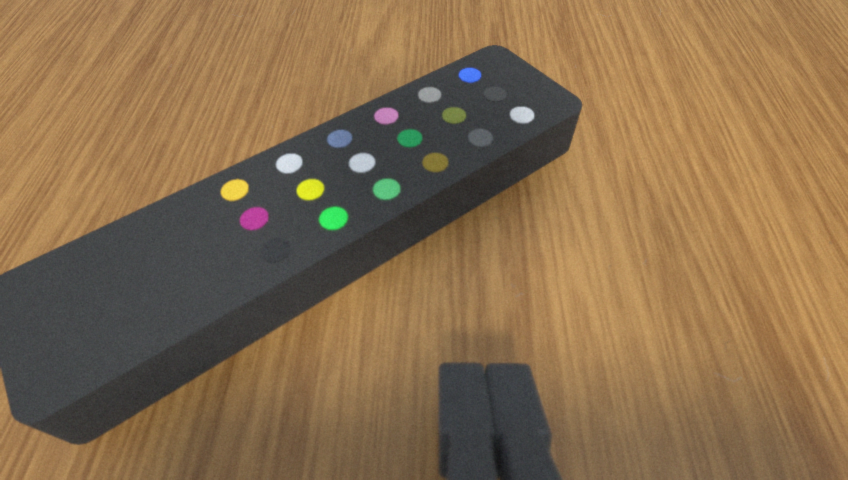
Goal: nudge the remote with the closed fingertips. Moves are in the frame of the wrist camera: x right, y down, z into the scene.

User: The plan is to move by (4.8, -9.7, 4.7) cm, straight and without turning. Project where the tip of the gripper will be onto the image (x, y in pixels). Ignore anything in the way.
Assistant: (624, 18)

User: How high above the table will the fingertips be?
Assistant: 3.1 cm

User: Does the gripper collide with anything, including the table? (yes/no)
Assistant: no
